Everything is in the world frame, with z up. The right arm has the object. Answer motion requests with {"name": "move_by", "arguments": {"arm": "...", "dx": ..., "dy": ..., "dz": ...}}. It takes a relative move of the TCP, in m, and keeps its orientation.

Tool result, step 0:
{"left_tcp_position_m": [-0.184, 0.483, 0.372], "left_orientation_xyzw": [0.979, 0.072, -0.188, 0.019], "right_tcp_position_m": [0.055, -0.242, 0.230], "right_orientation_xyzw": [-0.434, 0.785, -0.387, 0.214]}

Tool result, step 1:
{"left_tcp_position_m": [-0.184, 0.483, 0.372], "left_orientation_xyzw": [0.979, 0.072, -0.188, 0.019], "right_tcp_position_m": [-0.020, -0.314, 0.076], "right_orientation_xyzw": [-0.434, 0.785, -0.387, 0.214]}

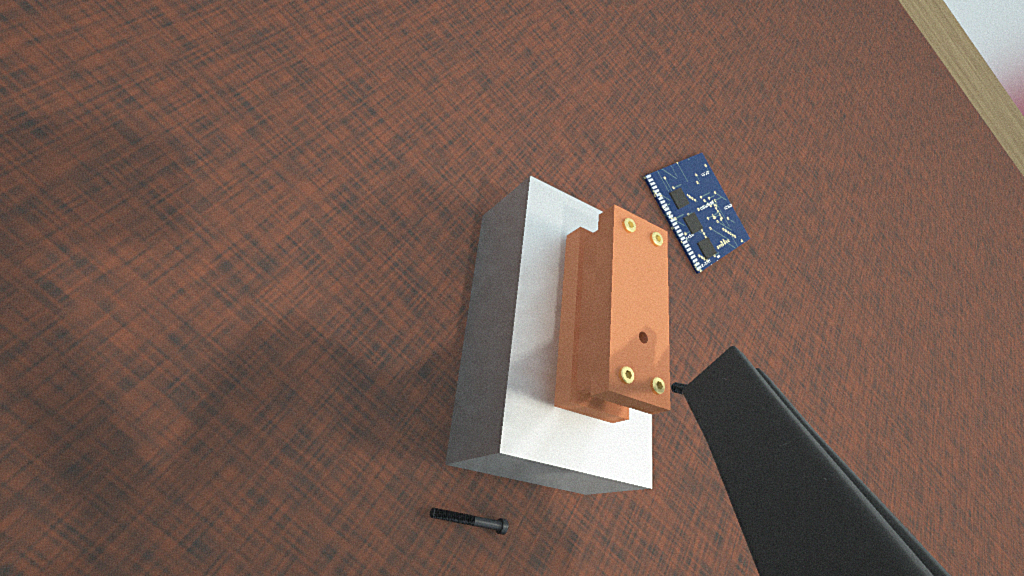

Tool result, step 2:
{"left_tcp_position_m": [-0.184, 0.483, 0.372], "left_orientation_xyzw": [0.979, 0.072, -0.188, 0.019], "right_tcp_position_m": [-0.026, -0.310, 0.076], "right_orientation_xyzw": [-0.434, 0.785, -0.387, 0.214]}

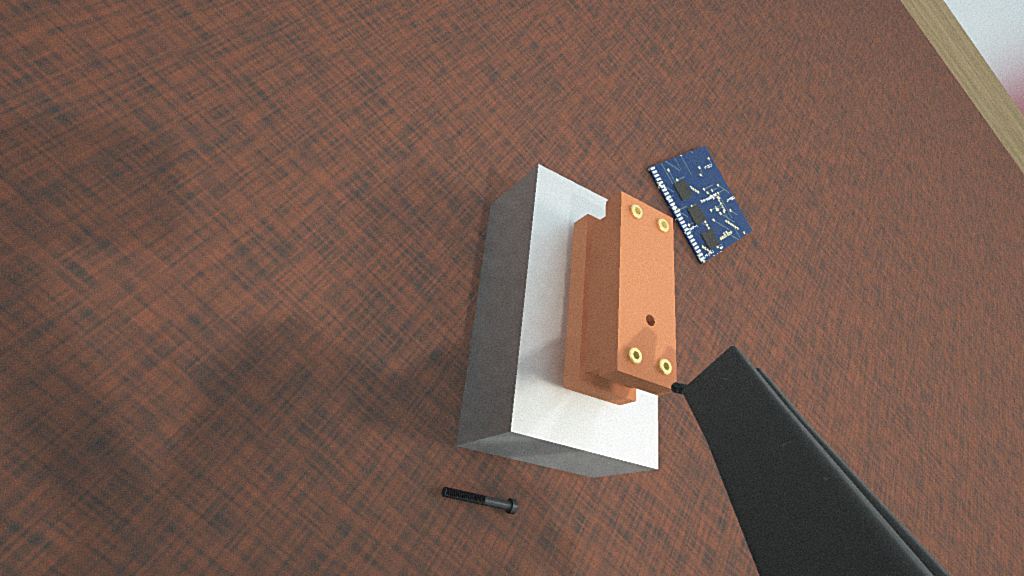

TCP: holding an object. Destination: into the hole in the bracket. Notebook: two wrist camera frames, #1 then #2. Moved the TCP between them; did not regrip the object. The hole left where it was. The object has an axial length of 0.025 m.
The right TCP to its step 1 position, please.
{"name": "move_by", "arguments": {"arm": "right", "dx": 0.006, "dy": -0.004, "dz": 0.000}}
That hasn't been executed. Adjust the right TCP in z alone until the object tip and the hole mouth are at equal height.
{"name": "move_by", "arguments": {"arm": "right", "dx": 0.000, "dy": 0.000, "dz": -0.004}}
